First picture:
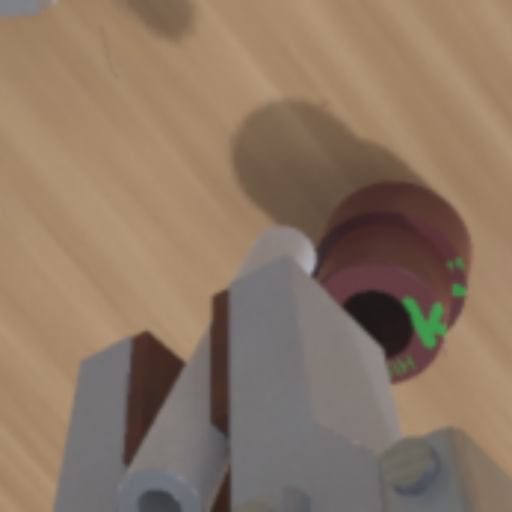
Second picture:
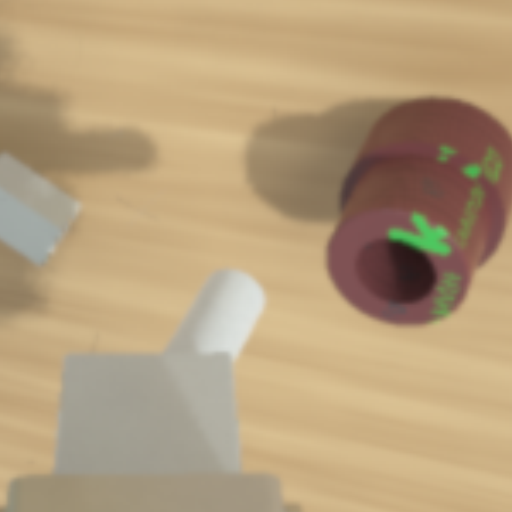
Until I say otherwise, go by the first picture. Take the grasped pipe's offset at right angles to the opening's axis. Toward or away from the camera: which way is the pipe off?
Toward the camera
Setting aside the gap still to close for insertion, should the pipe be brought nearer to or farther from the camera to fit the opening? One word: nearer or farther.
farther
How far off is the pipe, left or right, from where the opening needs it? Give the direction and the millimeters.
15.1 mm left
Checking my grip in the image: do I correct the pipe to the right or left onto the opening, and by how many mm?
Right, 15.1 mm
